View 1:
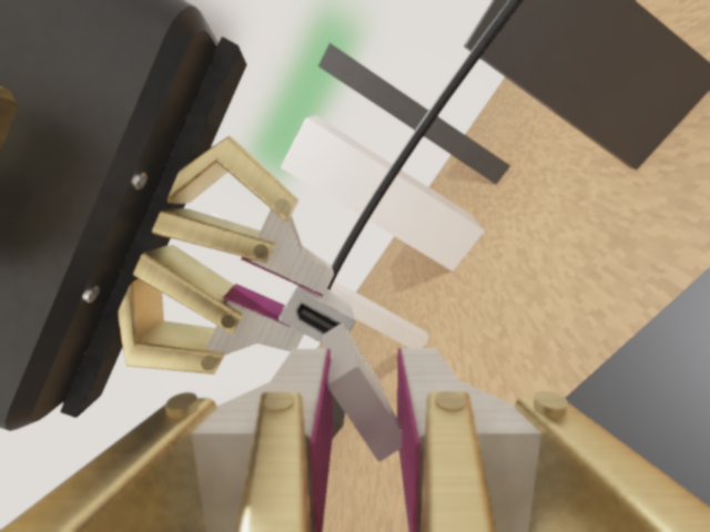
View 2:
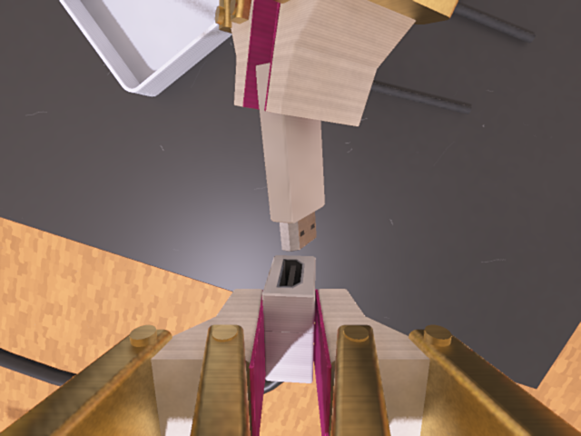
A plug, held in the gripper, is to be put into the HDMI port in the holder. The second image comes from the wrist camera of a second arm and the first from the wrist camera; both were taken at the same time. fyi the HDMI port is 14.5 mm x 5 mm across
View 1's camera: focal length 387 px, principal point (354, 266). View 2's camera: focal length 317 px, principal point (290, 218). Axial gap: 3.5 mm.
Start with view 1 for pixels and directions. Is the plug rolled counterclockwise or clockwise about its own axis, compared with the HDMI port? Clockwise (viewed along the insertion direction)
clockwise

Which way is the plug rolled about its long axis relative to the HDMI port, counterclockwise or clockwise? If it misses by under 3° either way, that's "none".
clockwise

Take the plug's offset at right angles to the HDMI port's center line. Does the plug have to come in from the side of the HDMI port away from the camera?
Yes

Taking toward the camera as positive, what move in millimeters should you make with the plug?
7.9 mm

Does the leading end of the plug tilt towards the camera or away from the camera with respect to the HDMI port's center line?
away

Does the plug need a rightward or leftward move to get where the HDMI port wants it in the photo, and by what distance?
Leftward, 9.0 mm

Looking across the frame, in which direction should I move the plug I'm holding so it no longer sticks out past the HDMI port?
To the left.

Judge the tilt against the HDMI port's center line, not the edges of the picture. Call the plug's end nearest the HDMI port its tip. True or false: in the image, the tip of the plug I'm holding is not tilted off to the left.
False

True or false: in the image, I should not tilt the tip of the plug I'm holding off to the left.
True
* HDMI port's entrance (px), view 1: (317, 320)
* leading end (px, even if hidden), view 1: (347, 347)
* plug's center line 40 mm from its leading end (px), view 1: (363, 400)
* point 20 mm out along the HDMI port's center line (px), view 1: (315, 341)
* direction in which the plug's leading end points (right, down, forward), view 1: [-0.11, -0.07, 0.99]
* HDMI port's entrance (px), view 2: (291, 272)
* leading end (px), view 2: (301, 242)
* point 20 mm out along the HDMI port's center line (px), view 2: (291, 197)
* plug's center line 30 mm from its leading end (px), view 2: (293, 136)
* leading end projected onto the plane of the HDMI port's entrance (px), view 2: (301, 253)
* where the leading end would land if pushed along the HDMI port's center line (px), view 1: (346, 343)
